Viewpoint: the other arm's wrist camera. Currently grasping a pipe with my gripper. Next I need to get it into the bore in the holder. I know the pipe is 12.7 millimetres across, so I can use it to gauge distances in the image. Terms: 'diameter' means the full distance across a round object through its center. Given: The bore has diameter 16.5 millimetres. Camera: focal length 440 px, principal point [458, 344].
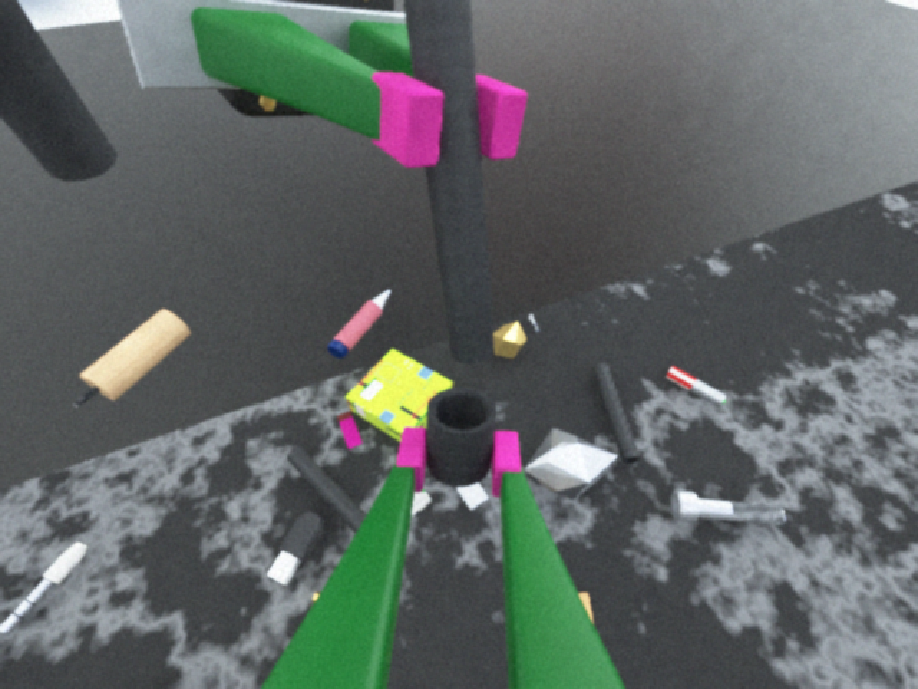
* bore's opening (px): [461, 408]
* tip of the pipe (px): [472, 350]
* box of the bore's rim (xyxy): [435, 392, 488, 427]
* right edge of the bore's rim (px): [488, 410]
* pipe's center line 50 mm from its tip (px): [453, 165]
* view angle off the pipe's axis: 56.3 degrees
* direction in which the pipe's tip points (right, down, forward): [0.10, 0.84, 0.54]
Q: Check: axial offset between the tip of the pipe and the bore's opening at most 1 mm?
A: no
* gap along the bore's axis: 21.0 mm
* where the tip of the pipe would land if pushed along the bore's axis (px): [468, 407]
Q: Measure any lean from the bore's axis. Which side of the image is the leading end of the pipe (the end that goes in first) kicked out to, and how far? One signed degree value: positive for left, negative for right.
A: -7.8°
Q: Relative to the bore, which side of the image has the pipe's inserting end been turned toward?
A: Right
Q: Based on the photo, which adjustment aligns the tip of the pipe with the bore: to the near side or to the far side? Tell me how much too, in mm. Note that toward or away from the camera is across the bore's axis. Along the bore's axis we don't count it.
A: near side, 1.1 mm
